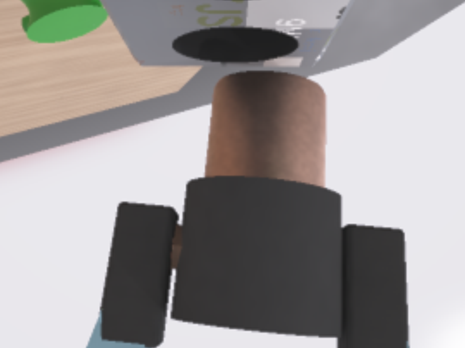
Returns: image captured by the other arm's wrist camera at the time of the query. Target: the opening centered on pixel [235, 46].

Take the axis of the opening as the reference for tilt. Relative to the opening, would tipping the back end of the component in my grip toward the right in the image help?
Yes
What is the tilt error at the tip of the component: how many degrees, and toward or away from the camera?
7° away from the camera
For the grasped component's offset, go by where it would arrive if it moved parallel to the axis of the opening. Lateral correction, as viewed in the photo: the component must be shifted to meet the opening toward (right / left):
Left
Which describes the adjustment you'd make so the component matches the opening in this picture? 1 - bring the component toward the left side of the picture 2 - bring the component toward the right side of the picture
1
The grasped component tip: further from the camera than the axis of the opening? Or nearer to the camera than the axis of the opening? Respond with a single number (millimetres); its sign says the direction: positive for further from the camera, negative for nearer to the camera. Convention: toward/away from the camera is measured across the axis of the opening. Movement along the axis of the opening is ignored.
14.3
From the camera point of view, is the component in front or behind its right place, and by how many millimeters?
Behind, 14.3 mm
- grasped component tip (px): (269,89)
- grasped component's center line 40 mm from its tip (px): (255,323)
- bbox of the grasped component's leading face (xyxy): [217, 70, 323, 106]
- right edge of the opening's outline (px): (298,45)
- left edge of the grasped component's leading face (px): (217,86)
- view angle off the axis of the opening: 73°
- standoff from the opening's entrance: 4.6 mm
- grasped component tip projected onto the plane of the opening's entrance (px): (269,66)
